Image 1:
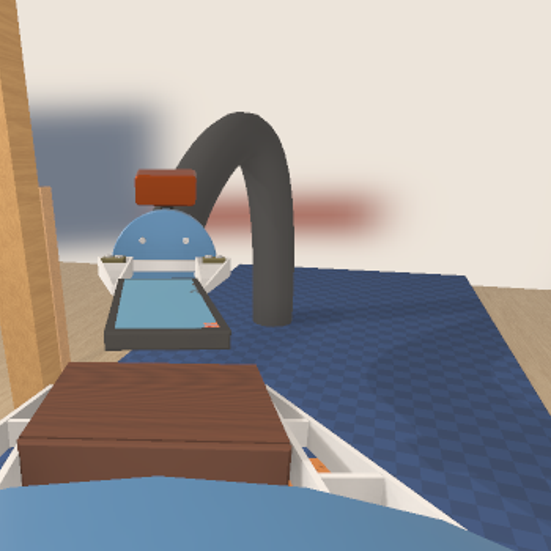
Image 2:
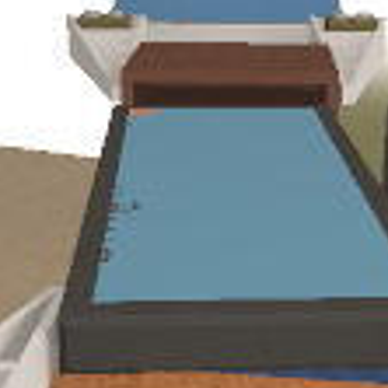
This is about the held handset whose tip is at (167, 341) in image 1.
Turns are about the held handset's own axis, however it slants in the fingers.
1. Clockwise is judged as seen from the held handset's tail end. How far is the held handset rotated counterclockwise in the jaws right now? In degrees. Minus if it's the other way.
0
